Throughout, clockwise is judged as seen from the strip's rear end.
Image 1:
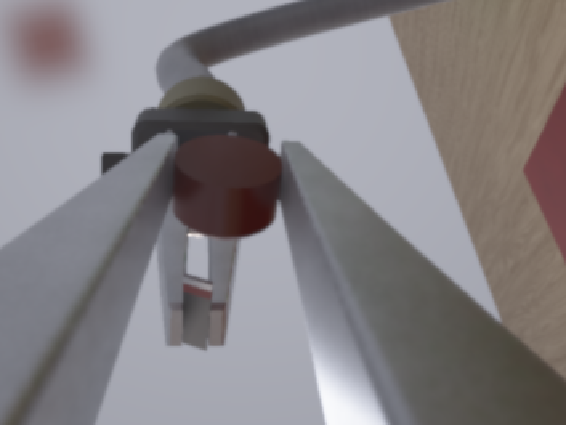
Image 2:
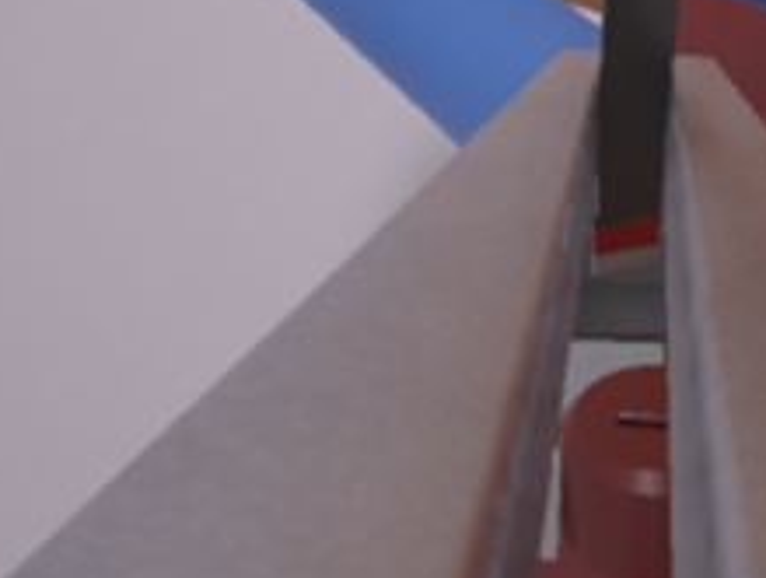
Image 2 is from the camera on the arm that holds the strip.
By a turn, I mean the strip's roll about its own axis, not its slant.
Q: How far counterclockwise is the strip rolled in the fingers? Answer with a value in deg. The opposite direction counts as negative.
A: 17

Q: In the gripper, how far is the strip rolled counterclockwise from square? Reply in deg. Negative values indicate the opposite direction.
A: 17

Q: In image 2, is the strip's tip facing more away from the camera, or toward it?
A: Away
